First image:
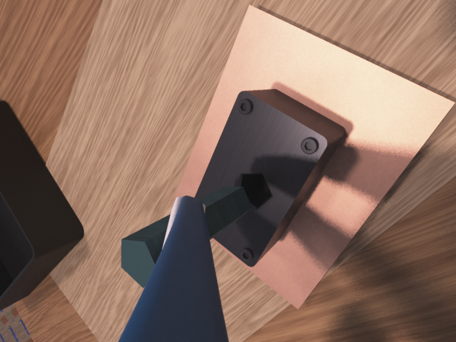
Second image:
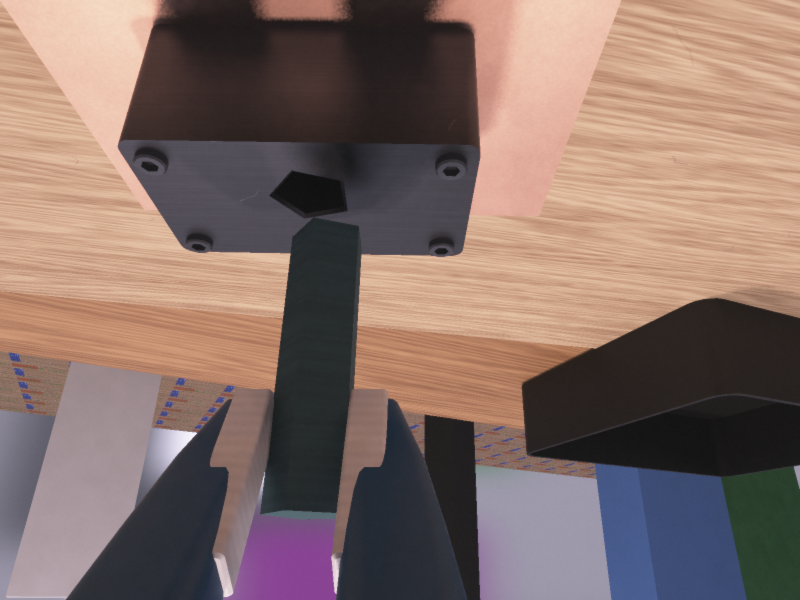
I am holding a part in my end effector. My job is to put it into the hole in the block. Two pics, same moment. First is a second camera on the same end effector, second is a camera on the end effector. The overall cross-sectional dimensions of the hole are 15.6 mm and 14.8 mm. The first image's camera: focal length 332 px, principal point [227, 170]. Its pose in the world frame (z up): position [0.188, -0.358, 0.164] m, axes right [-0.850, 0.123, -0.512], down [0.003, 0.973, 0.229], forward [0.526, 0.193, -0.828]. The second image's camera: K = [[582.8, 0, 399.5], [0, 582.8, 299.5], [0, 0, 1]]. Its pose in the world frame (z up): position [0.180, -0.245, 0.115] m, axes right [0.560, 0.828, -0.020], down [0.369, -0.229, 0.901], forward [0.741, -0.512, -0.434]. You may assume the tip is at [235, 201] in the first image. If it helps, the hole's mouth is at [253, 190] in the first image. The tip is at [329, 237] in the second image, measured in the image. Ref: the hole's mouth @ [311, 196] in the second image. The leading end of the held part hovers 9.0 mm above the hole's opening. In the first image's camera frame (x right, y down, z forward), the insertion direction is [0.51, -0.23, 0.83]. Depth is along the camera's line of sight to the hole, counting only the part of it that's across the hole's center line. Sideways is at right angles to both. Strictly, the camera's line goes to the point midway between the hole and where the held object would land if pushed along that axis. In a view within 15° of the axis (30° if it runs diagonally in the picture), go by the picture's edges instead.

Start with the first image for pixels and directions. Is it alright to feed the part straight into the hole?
Not yet. Move the part 4.9 mm towards the camera. Then push it straight in.
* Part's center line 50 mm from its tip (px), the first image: [151, 253]
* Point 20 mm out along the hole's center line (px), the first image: [230, 204]
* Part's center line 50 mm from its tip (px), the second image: [309, 481]
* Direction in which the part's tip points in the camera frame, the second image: [0.02, -0.90, 0.43]
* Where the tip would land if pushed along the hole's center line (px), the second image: [332, 202]
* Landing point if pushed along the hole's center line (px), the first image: [245, 195]

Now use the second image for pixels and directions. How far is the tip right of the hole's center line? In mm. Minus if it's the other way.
4.7

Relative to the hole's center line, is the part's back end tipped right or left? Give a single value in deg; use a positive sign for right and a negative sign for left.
0
